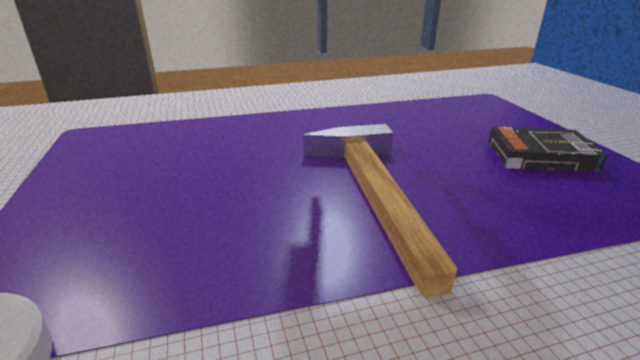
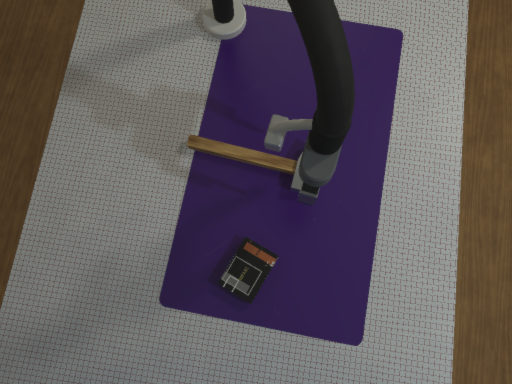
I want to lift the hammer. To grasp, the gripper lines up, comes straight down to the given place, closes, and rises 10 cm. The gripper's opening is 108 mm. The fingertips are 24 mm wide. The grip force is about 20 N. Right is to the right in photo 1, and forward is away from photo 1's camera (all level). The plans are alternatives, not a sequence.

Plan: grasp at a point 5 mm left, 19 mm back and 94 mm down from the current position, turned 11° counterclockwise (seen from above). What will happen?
A finger hits the hammer on the way in.

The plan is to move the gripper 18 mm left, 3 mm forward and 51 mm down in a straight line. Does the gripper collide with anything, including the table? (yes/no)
no

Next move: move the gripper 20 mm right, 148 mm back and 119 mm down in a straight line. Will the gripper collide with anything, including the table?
Yes
